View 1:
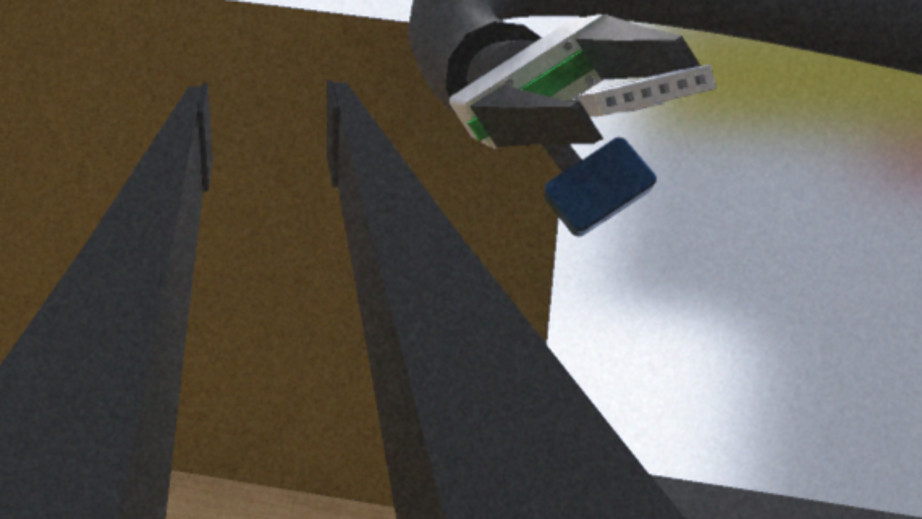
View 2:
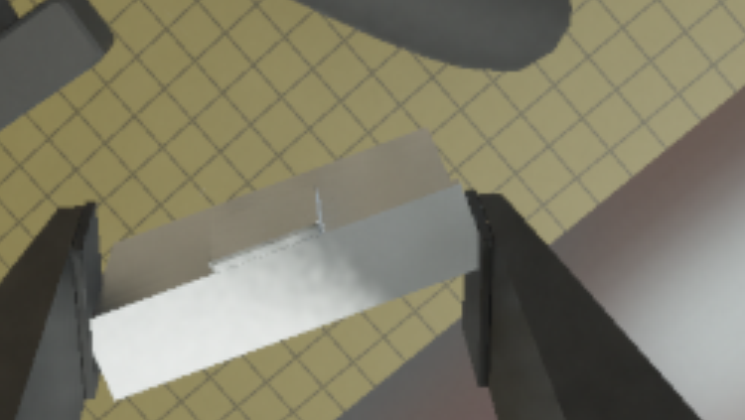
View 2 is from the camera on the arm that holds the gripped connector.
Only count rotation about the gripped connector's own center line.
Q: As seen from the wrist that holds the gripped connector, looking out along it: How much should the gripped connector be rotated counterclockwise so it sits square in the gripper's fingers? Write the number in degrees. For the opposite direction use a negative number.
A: -19
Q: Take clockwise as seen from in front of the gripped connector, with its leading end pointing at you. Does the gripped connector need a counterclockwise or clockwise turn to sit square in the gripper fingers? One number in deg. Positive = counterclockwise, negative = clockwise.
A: +19
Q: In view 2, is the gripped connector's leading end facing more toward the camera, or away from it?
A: Away
